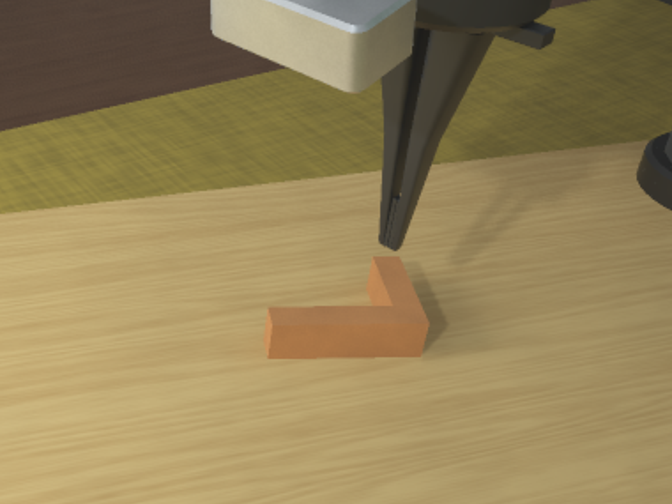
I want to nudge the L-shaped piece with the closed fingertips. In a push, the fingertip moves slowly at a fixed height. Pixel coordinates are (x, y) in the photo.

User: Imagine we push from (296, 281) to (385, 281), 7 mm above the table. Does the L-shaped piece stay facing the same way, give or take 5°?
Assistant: No
